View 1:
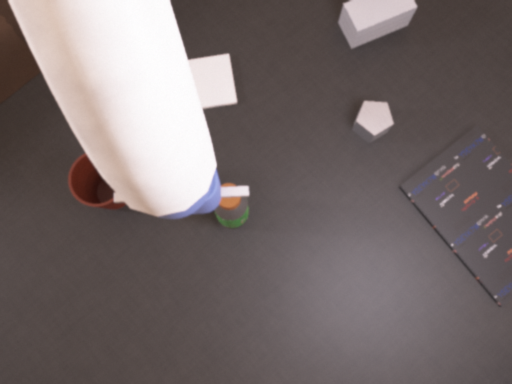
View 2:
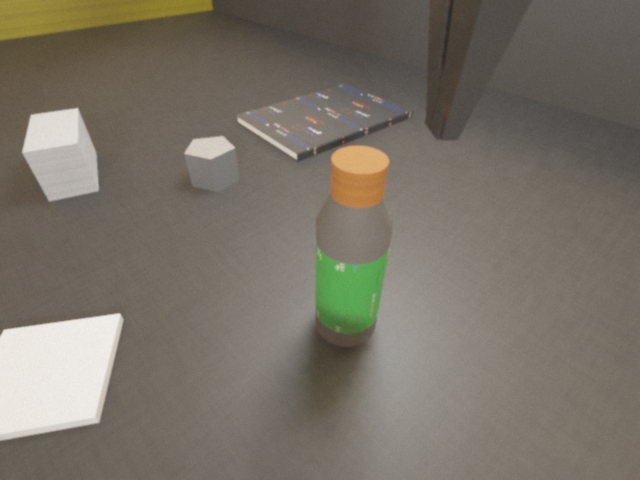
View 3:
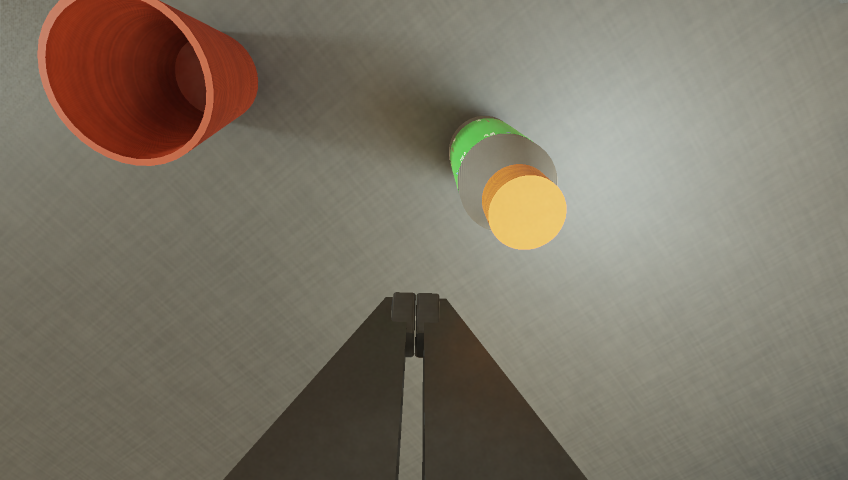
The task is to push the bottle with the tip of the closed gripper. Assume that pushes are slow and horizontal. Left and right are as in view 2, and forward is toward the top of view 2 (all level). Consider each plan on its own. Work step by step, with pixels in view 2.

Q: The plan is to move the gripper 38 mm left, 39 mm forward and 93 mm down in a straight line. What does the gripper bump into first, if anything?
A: Path of the gripper's tip: (440, 131) to (327, 248)
Height above the table: 160 mm to 67 mm
After 42 mm, a finger hits the bottle at (372, 173).
Answer: The bottle

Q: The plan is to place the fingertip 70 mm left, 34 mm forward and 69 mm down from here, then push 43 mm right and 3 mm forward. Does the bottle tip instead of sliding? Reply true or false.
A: Center of mass: (350, 263)
Path: (270, 222) to (348, 219)
The push is 91 mm up, and the edge of the base is 21 mm past the center of mass.
Tipping takes table friction over about 0.2, and most tables have more.
Answer: true

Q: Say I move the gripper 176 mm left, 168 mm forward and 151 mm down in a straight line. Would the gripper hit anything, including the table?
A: Path of the gripper's tip: (440, 131) to (179, 201)
Height above the table: 160 mm to 9 mm
After 61 mm, a finger hits the bottle at (337, 153).
Answer: Yes.
